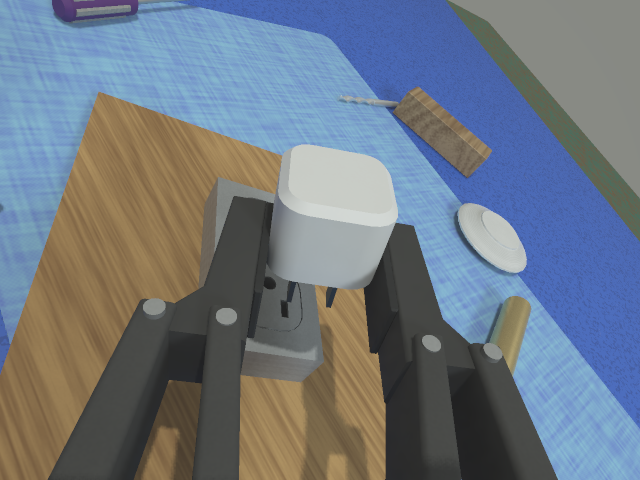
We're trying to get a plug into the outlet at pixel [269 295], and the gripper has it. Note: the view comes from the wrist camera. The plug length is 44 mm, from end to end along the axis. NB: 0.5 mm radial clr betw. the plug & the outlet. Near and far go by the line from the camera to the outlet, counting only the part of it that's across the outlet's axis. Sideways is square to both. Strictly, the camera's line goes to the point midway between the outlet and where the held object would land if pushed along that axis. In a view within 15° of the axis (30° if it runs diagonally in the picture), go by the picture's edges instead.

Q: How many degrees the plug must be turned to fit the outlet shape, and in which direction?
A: 9° counterclockwise
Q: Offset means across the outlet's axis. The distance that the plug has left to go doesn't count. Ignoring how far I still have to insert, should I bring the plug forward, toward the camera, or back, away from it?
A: I should bring it back.
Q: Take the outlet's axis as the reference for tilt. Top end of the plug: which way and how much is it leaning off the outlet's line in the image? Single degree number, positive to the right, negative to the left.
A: -17°
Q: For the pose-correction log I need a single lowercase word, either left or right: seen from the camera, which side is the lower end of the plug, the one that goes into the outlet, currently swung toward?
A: right
